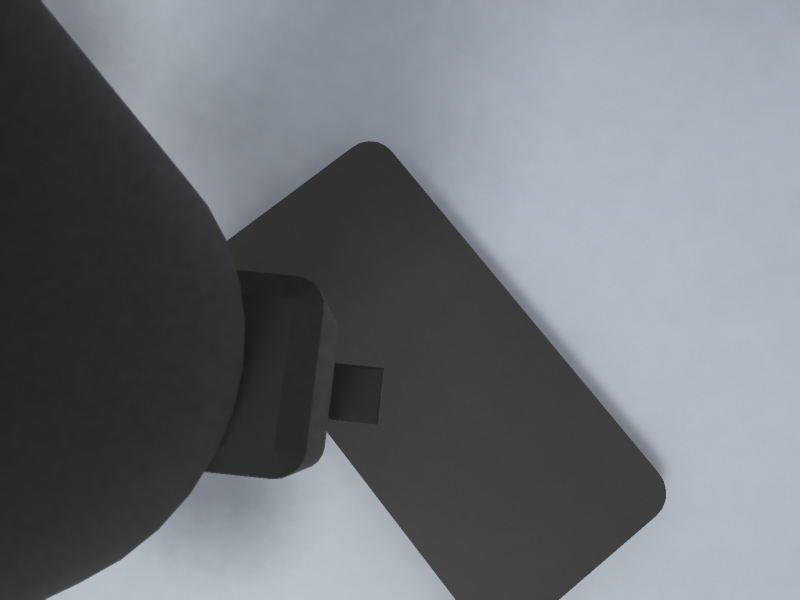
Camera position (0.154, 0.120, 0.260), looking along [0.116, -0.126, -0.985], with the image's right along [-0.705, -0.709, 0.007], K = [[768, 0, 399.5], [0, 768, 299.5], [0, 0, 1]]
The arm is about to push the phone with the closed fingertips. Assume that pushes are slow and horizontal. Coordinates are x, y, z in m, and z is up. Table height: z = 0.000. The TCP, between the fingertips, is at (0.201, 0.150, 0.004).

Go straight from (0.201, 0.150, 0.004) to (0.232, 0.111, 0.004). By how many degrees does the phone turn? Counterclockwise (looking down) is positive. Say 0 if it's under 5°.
-13
